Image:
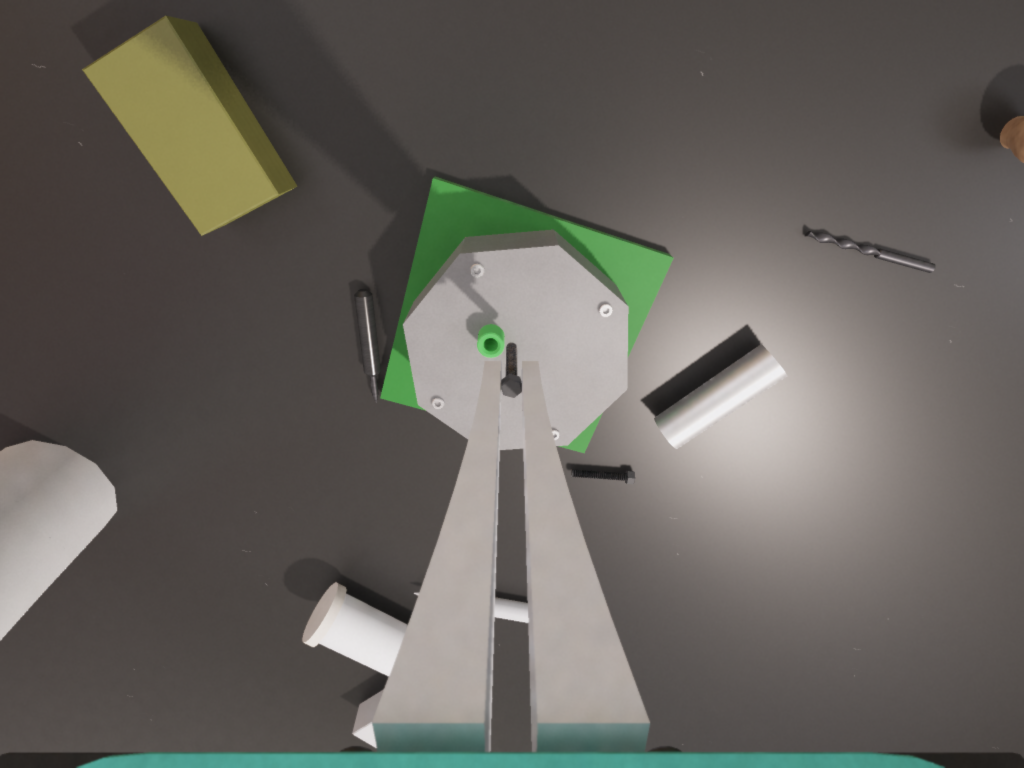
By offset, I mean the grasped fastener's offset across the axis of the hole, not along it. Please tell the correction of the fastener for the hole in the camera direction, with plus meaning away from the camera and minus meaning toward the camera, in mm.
+2 mm
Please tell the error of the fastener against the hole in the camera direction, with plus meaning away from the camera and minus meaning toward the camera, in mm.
-2 mm
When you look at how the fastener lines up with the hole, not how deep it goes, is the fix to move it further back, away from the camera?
Yes
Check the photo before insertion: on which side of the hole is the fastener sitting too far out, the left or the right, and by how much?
The right, 8 mm
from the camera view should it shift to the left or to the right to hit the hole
to the left
